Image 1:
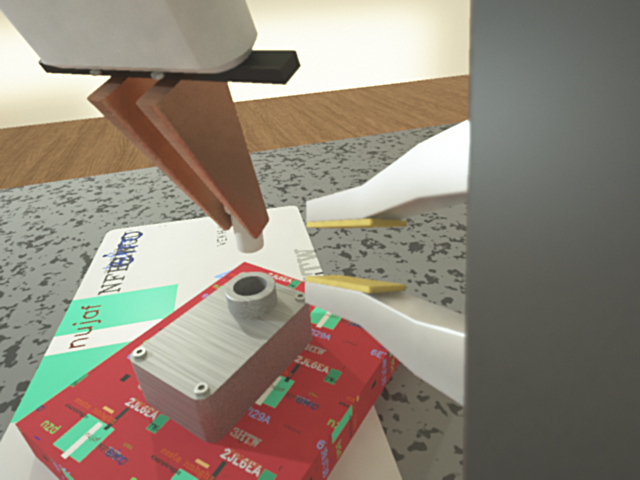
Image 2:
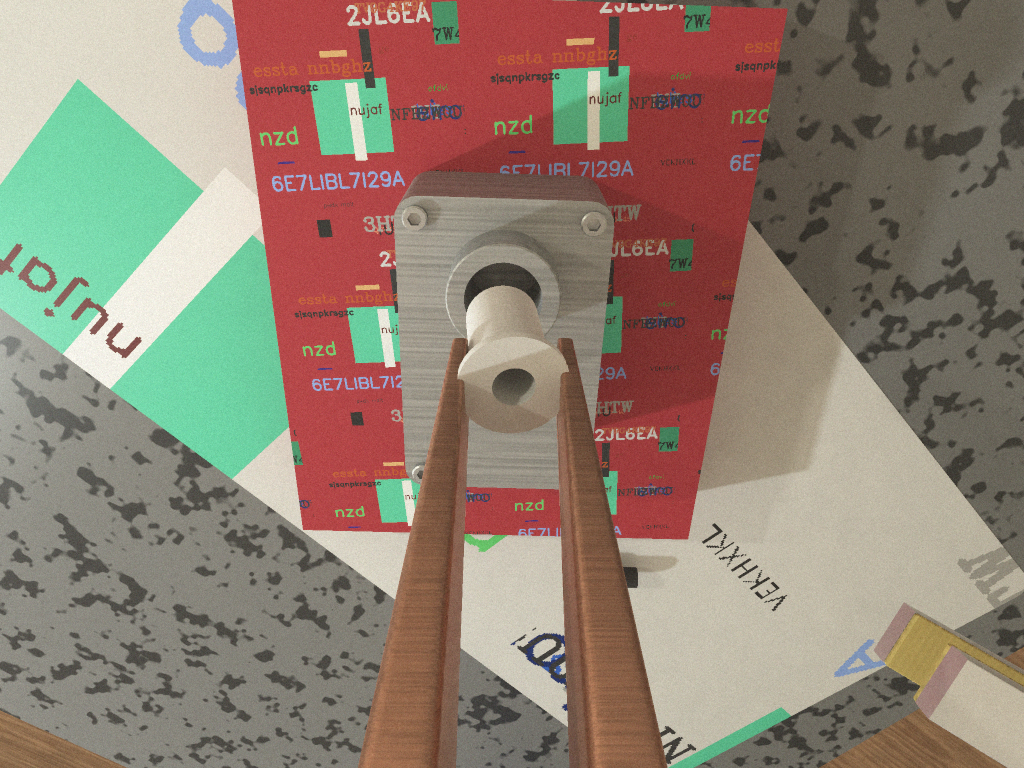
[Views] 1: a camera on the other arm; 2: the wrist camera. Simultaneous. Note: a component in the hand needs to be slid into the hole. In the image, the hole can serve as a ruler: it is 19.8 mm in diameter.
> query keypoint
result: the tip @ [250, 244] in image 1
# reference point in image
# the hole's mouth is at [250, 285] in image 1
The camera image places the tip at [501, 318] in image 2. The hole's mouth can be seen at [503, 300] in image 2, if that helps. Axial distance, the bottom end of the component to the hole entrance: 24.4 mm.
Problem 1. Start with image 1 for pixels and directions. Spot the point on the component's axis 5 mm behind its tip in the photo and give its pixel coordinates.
[249, 237]

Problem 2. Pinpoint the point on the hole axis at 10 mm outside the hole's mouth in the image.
[247, 271]

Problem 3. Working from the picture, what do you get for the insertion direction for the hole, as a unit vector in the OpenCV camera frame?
[0.05, 0.87, 0.49]

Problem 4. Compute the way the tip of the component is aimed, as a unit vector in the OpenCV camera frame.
[0.01, 0.81, 0.59]

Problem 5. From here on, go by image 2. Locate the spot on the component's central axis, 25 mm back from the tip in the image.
[512, 379]

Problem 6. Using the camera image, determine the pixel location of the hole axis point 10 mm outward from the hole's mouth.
[502, 315]

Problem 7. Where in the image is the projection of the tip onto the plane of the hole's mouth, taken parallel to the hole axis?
[503, 280]

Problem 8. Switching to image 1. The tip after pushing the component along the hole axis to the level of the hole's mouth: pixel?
[255, 280]

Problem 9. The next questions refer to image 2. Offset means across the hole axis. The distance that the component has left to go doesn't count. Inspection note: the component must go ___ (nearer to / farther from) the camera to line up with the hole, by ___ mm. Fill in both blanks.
Farther from, 5.3 mm

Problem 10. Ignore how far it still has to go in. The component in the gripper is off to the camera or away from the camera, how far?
To the camera, 5.3 mm.

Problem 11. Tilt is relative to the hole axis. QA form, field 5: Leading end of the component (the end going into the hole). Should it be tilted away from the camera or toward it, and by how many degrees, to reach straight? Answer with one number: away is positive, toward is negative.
4°

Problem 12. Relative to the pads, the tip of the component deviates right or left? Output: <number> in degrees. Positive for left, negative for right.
+5

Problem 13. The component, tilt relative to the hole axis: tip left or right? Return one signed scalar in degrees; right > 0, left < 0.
-5

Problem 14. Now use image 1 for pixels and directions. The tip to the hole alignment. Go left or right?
Left

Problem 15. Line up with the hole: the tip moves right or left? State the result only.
Left
